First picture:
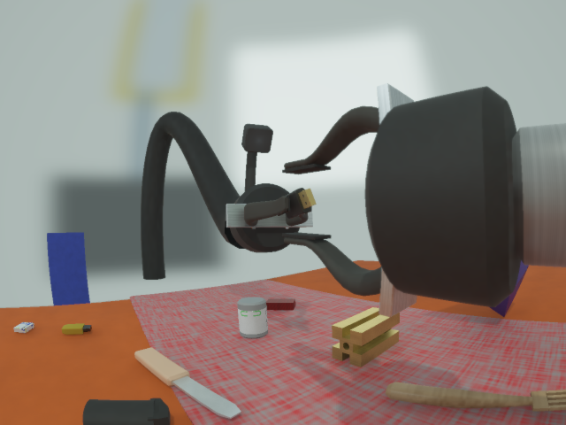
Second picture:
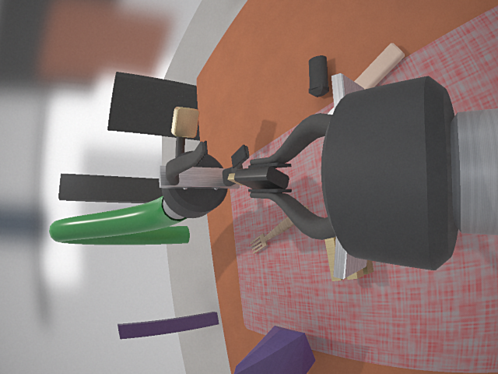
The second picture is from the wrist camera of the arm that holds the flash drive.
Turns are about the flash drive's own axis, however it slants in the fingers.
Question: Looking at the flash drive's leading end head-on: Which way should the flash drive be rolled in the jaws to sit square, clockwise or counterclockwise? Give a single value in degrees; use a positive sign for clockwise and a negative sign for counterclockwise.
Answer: +20
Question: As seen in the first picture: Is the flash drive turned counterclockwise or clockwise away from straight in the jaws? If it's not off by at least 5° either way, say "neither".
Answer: counterclockwise
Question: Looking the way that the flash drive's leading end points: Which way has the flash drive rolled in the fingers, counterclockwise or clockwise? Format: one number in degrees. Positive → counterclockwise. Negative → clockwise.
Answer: -20
